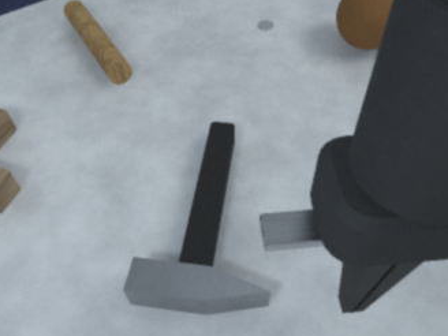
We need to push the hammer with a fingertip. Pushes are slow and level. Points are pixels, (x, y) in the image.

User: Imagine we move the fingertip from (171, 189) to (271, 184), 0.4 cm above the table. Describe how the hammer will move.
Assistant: It slides, and turns clockwise by about 35° (seen from above).
